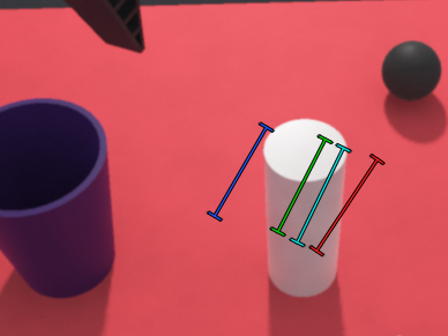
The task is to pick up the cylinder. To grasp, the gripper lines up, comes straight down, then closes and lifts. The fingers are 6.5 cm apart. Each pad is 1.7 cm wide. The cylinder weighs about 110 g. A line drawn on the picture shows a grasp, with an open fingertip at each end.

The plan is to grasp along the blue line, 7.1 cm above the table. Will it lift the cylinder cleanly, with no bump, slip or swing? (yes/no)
no
